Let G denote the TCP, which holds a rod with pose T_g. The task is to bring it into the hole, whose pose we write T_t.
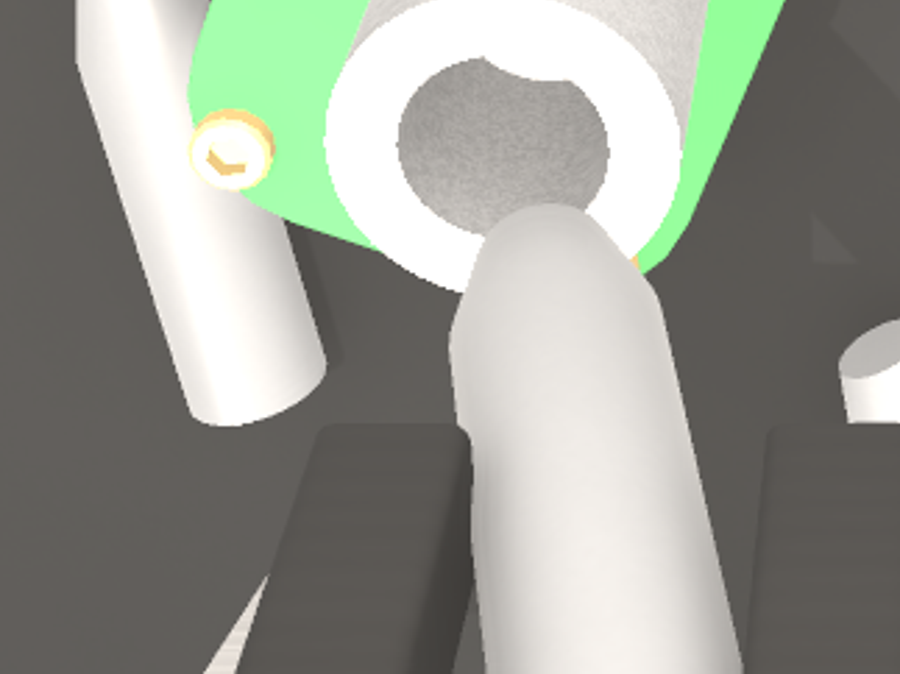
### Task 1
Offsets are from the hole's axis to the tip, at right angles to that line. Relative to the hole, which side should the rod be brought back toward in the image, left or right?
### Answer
Left
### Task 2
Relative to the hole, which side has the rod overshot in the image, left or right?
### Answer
Right
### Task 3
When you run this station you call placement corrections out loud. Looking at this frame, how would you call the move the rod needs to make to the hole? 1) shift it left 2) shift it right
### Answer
1
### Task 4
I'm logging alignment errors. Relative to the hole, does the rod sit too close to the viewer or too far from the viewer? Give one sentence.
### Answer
It sits too far from the viewer.
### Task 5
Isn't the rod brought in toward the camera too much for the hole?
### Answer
No
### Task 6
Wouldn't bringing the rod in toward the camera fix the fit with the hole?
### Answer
Yes
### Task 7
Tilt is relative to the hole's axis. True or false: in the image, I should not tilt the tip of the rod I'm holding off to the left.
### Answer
True
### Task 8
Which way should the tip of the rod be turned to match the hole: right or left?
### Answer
Right
